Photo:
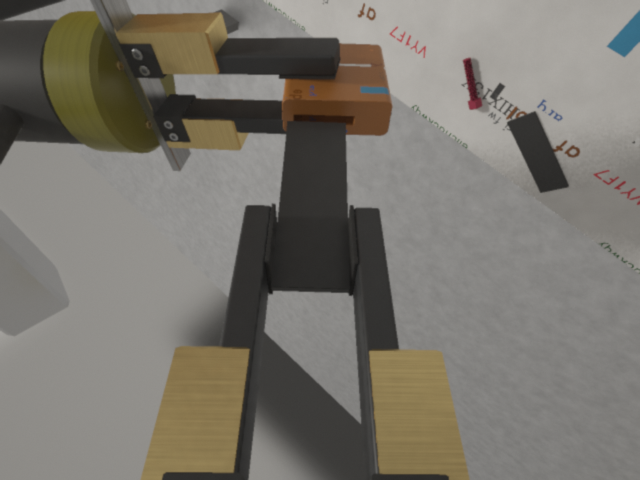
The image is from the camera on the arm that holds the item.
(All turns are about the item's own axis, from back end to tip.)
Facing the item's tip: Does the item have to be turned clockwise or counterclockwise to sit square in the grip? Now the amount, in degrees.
0°
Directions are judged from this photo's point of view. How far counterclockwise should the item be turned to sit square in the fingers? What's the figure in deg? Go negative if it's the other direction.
0
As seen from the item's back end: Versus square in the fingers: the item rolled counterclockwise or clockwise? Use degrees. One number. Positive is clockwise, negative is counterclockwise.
0
